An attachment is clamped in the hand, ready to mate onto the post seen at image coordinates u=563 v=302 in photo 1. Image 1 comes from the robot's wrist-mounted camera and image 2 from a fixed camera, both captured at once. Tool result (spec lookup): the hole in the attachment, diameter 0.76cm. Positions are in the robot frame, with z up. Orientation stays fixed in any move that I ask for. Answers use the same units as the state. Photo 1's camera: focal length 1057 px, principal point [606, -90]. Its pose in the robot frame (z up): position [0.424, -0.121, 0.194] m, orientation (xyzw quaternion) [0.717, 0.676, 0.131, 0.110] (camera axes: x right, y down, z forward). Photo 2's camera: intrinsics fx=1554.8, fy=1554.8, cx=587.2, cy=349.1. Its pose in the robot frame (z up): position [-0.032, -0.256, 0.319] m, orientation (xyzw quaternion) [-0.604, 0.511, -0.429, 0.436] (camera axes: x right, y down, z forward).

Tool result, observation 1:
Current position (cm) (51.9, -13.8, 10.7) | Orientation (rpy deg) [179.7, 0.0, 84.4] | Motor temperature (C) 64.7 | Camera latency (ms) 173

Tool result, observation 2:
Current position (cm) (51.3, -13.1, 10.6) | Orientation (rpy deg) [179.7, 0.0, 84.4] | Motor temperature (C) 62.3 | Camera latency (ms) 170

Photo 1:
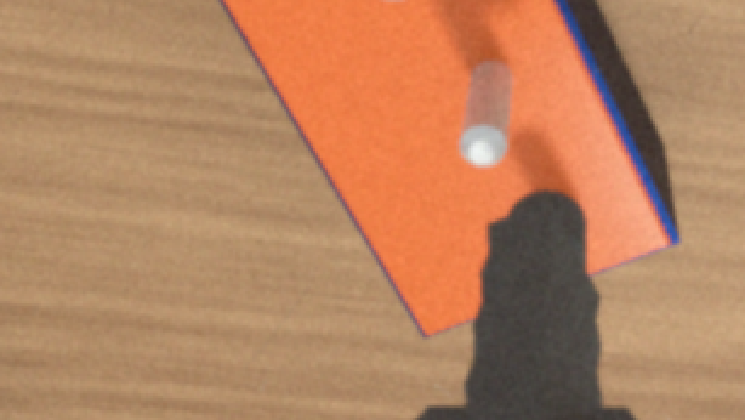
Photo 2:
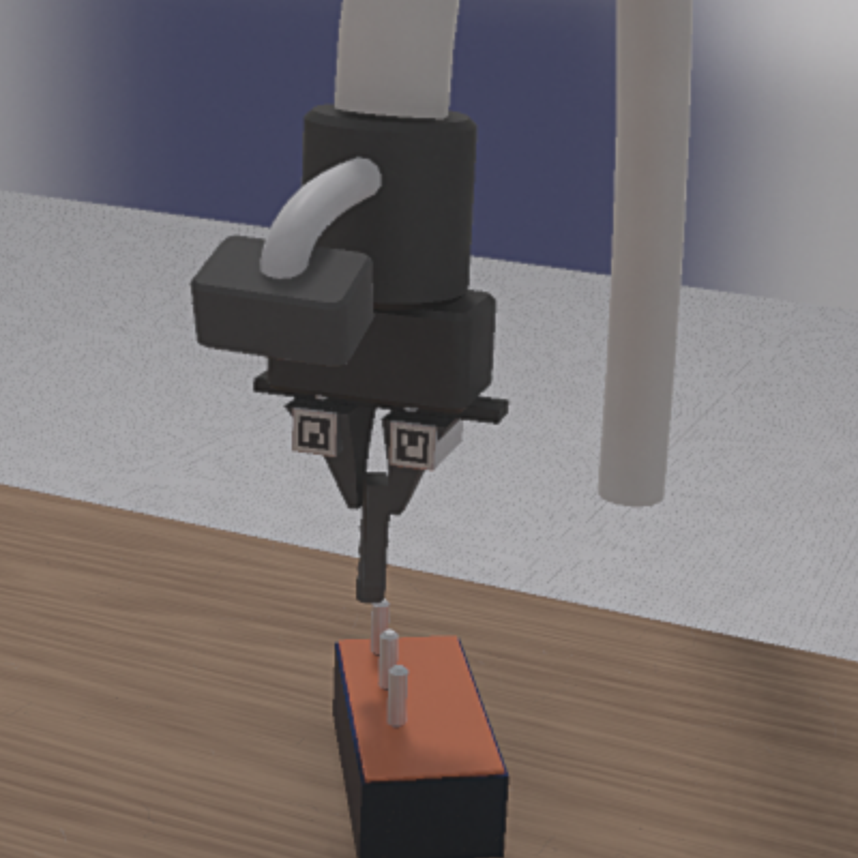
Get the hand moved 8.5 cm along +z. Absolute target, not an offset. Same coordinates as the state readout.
(51.3, -13.1, 19.1)
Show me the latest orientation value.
[179.7, 0.0, 84.4]
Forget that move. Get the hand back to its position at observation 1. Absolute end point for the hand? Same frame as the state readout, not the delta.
(51.9, -13.8, 10.7)
